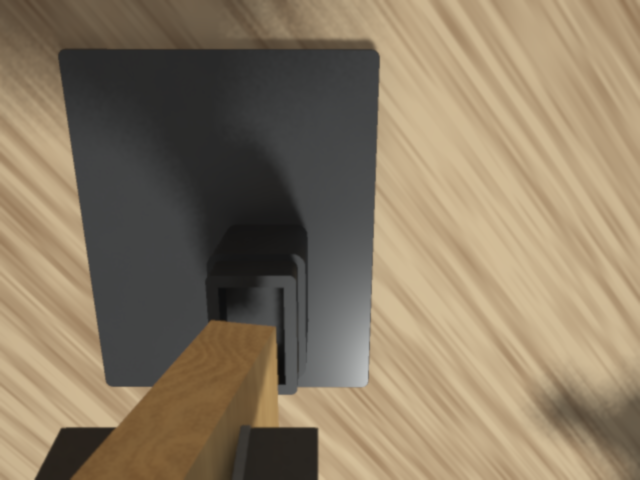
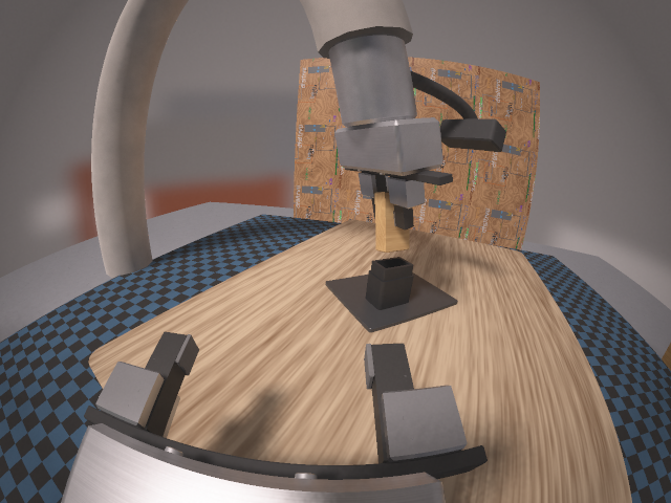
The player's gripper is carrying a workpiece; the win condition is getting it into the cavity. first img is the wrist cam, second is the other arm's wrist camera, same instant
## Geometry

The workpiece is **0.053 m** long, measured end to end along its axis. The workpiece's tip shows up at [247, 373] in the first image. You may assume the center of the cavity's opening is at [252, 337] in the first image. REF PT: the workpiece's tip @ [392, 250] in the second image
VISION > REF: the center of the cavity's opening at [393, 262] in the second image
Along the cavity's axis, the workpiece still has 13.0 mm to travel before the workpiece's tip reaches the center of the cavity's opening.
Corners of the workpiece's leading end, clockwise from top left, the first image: [216, 322], [273, 327], [276, 422], [223, 414]
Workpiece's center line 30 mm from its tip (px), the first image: [191, 465]
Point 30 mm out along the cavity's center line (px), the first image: [233, 410]
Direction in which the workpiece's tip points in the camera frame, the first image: [0.20, -0.30, 0.93]
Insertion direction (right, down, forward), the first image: [0.00, -0.30, 0.95]
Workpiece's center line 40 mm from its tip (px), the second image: [392, 206]
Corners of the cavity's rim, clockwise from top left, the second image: [375, 261], [399, 258], [409, 264], [385, 268]
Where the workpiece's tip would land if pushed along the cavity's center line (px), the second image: [391, 263]
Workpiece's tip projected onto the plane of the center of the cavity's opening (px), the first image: [253, 345]

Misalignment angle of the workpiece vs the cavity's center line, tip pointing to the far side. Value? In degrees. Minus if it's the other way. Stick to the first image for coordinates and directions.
-4

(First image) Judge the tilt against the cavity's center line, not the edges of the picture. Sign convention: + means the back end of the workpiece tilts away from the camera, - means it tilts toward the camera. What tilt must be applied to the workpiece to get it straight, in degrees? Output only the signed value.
-4

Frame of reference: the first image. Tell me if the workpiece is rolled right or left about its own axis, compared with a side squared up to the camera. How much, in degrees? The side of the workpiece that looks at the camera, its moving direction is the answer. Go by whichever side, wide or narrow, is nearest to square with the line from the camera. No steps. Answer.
Left, 29°

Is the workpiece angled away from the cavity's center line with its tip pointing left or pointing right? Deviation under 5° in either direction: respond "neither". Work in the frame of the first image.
Right

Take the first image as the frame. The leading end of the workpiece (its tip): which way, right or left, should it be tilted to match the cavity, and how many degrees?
Left, 11°

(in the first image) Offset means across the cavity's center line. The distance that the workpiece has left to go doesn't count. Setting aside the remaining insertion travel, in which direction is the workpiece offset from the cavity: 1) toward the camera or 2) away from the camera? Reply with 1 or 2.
2

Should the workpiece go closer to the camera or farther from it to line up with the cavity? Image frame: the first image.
Closer

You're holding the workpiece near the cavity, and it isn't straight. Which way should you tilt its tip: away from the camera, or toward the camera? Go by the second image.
away

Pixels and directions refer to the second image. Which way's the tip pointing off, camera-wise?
Toward the camera.
